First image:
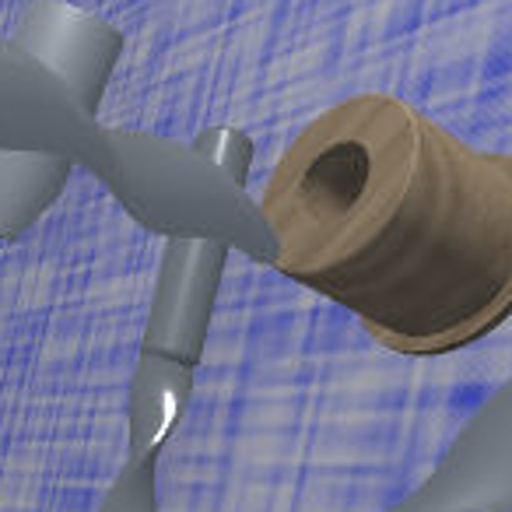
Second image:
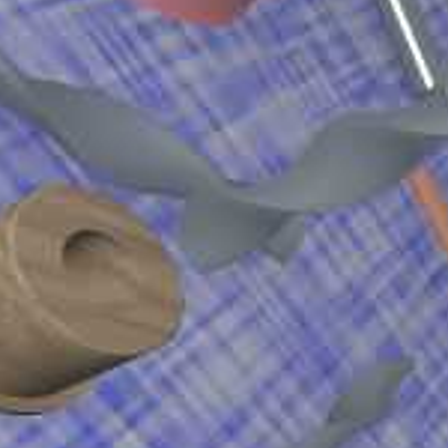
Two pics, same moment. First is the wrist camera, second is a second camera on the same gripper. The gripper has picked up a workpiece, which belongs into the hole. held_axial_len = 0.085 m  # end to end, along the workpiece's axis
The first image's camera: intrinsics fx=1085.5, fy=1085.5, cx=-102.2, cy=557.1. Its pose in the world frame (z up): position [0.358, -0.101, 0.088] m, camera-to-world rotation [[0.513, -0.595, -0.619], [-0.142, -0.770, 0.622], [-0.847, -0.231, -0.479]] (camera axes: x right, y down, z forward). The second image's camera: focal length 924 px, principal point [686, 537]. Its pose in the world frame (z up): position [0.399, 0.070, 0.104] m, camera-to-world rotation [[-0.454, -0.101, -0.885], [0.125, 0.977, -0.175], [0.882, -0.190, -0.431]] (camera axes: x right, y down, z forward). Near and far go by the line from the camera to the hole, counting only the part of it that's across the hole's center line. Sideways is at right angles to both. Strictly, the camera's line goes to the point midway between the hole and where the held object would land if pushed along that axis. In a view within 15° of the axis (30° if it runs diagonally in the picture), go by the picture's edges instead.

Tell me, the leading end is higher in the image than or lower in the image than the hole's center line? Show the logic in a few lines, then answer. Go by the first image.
Leading end at [259, 238], hole at [330, 184]
Gap along the axis ≈ 7.0 mm
Pushed straight in, it lands at [299, 260]
Its miss has a component of 81.3 px toward the bottom of the picture
Scale that way ≈ 9.19 px/mm
Offset = 81.3 / 9.19 = 8.8 mm
=> Lower
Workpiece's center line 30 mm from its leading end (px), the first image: [61, 131]
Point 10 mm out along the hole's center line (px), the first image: [273, 150]
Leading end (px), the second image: [193, 238]
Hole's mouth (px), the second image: [105, 270]
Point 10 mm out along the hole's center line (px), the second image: [153, 245]
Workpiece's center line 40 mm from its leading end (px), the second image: [418, 126]
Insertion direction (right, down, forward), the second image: [-0.88, 0.19, 0.43]
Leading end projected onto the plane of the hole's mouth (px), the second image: [160, 255]
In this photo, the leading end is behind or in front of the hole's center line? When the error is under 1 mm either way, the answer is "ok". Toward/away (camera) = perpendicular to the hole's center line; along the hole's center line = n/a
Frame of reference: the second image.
Behind
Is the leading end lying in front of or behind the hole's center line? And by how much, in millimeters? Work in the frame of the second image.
Behind, 9.2 mm
